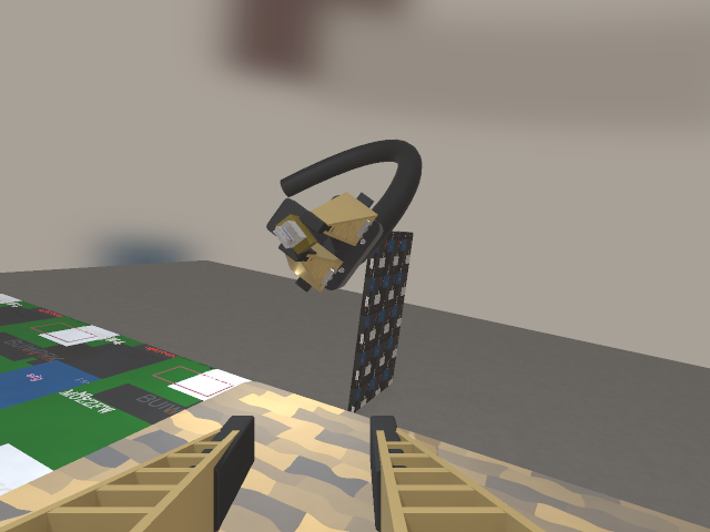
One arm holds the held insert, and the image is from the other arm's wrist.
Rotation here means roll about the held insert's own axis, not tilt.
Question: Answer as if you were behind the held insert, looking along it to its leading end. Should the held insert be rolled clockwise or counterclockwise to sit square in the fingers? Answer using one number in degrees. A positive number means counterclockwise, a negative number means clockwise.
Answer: -16.7

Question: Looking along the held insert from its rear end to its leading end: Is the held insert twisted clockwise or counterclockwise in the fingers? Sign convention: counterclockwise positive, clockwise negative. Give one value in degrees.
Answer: 16.7
